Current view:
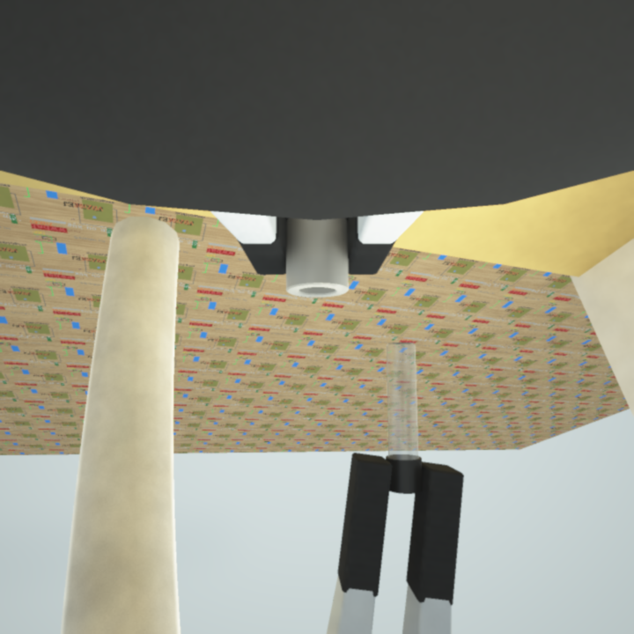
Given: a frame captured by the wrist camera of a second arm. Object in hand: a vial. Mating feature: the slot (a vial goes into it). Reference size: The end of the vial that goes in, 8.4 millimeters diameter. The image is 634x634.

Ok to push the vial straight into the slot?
Not yet. Move the vial 23 mm left and 16 mm towards the camera. Then guide it straight in.

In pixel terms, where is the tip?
(400, 343)

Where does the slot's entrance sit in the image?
(317, 291)

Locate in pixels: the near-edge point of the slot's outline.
(315, 287)

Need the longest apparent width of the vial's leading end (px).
26 px

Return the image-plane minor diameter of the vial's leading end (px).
2 px

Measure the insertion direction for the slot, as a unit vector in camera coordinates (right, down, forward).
[-0.01, -0.99, 0.16]

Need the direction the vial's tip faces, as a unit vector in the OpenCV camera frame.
[0.00, -0.99, 0.12]

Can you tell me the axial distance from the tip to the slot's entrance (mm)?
13 mm

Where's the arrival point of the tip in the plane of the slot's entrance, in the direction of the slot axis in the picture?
(399, 300)

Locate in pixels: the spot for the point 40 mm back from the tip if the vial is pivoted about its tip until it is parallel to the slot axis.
(405, 485)

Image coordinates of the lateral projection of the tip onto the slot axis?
(317, 338)
